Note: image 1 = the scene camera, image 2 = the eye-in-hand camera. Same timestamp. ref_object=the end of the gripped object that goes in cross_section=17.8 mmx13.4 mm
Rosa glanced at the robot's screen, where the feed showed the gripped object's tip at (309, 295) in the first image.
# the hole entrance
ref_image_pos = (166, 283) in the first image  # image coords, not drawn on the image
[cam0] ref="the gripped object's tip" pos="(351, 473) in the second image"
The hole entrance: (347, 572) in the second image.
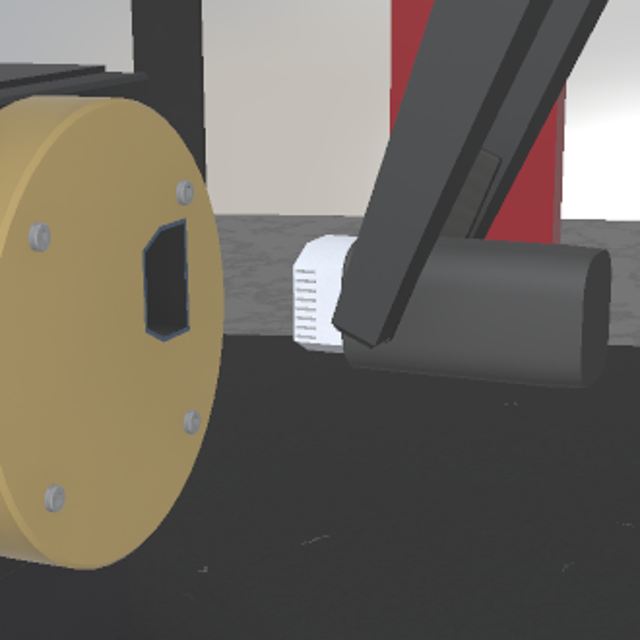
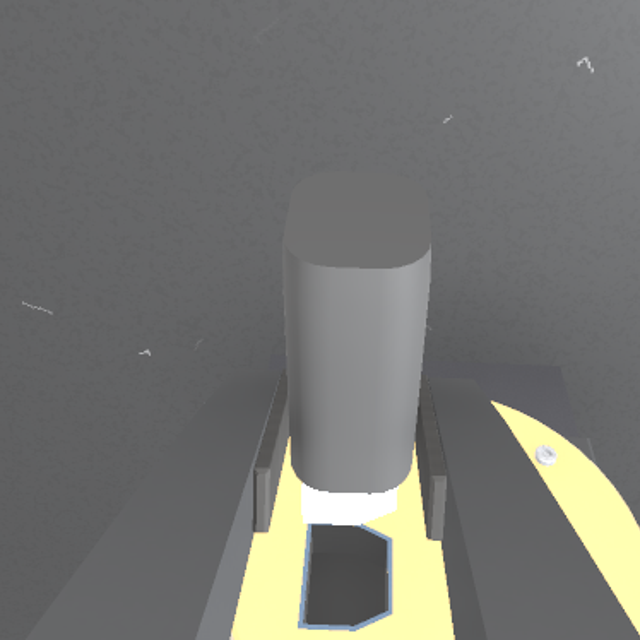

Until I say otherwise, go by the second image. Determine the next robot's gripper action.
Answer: It's lined up and straight, so slide it straight in.
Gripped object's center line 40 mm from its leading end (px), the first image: (547, 314)
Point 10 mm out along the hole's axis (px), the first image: (218, 287)
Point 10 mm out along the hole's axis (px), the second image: (349, 538)
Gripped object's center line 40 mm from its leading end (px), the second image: (357, 267)
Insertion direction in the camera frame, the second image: [-0.03, 0.83, 0.56]
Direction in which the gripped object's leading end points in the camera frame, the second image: [-0.03, 0.83, 0.56]
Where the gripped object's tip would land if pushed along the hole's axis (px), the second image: (347, 572)
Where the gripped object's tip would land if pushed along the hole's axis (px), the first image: (166, 283)
